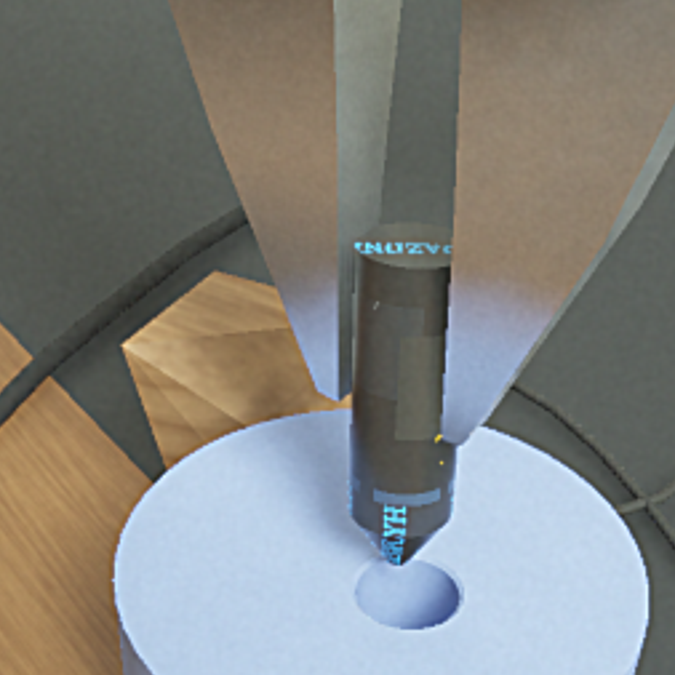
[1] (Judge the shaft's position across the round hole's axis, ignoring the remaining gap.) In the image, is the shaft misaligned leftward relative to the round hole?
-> Yes
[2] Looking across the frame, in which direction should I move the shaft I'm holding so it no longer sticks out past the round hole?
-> To the right.
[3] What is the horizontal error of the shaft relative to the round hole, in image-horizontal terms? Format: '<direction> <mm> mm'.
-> left 2 mm
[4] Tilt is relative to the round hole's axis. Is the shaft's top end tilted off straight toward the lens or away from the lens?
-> Away from the lens, 5 degrees.
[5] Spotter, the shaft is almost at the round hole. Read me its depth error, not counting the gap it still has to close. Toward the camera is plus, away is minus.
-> -4 mm
